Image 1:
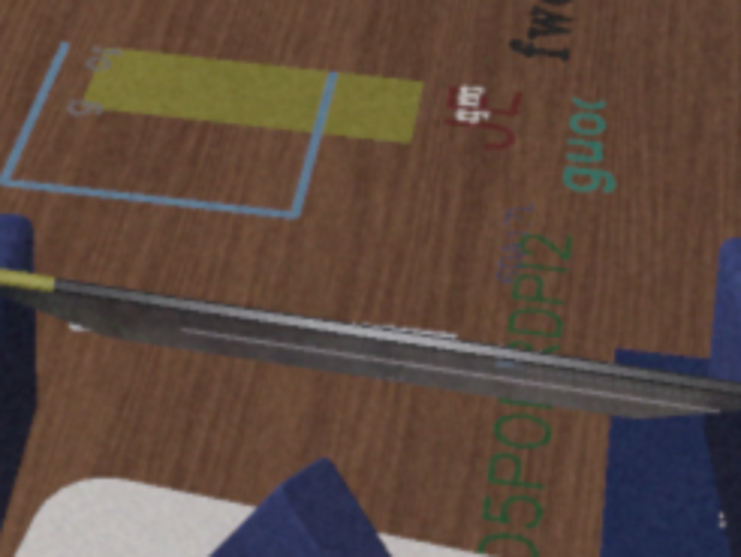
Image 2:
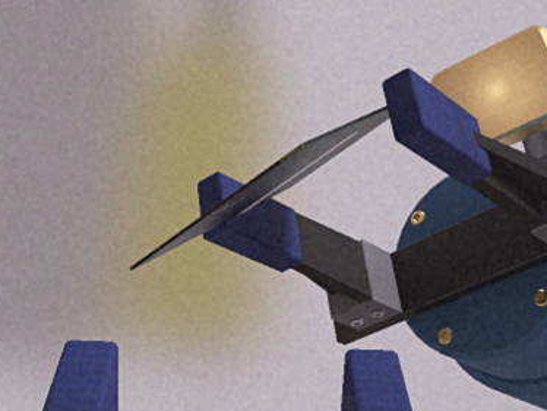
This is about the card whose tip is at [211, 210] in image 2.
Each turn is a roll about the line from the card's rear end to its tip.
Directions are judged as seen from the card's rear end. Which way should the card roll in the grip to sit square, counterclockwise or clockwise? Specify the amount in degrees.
Counterclockwise, 7°

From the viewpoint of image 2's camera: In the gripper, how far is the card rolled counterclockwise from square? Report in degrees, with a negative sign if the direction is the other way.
7
